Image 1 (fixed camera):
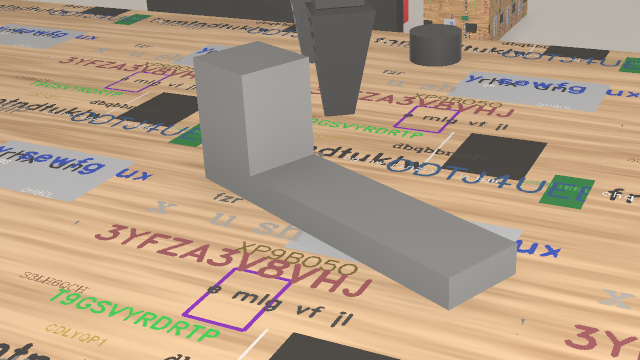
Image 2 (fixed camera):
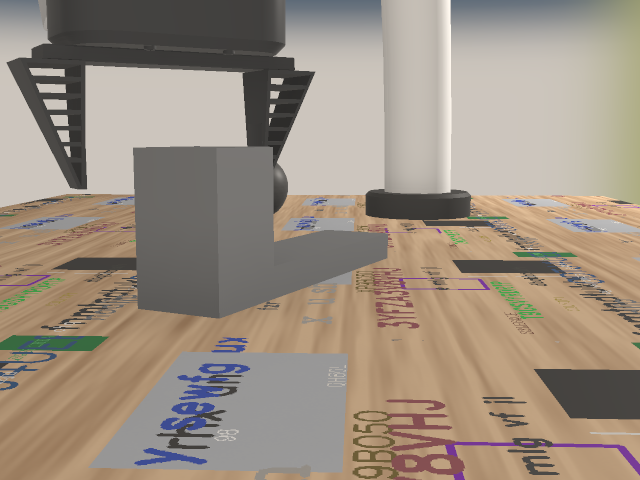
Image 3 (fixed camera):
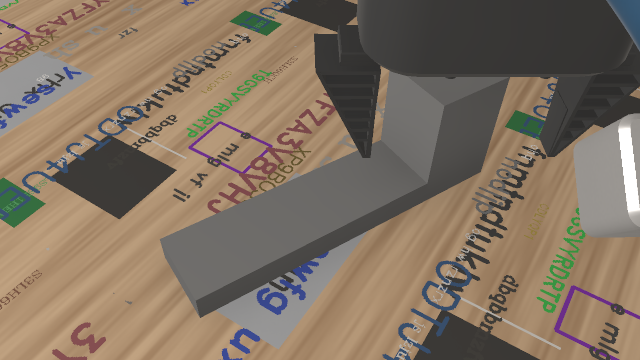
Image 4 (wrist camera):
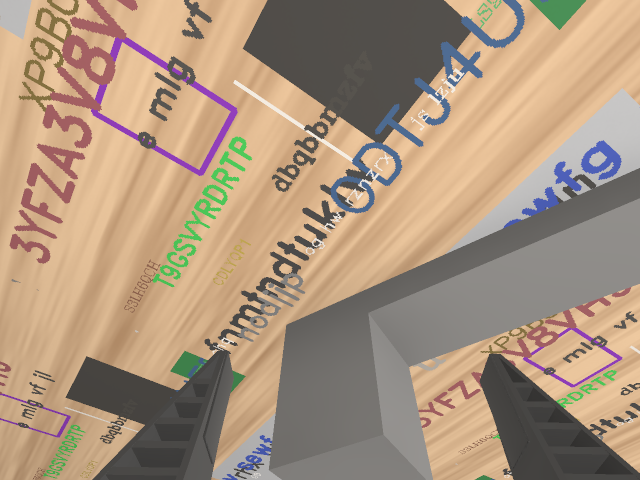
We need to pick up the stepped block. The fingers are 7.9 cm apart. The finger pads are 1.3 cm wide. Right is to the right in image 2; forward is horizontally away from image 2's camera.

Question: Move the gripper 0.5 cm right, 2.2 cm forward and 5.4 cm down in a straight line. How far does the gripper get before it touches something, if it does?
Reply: About 3.6 cm
